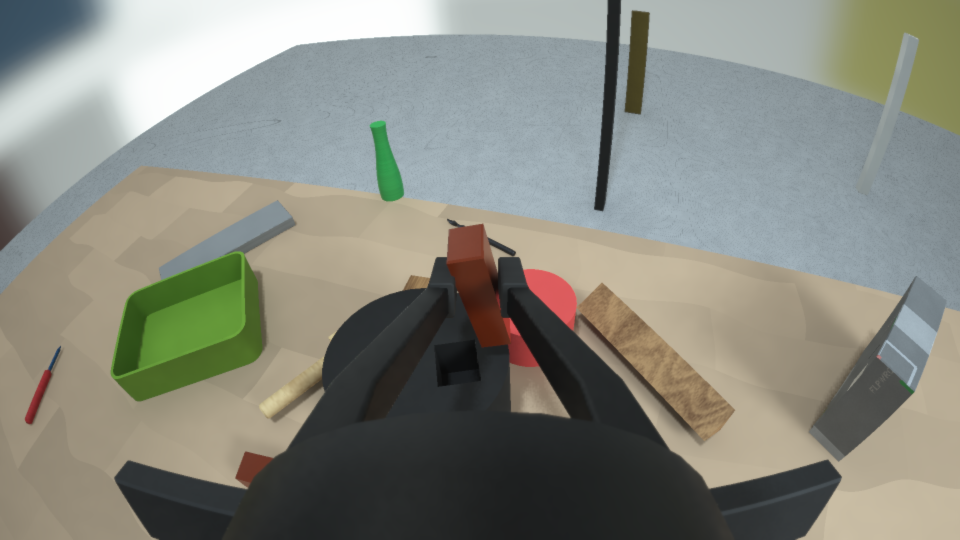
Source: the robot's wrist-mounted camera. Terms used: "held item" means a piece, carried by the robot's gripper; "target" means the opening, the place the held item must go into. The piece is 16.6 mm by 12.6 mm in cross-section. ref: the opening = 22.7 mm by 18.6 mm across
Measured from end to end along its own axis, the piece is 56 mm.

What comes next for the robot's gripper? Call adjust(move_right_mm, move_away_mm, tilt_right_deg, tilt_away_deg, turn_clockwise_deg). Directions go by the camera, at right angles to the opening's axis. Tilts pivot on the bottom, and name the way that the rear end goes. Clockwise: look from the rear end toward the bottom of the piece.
adjust(-18.7, -7.6, 9, 5, -8)
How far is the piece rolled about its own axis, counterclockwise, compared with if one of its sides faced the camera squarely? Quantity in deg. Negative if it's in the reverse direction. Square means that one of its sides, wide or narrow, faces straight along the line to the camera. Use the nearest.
-14.7
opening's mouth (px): (456, 362)
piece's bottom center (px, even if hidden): (496, 330)
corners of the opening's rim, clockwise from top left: (434, 345), (474, 339), (481, 380), (437, 386)
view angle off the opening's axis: 35.6°
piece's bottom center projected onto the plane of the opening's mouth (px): (497, 343)
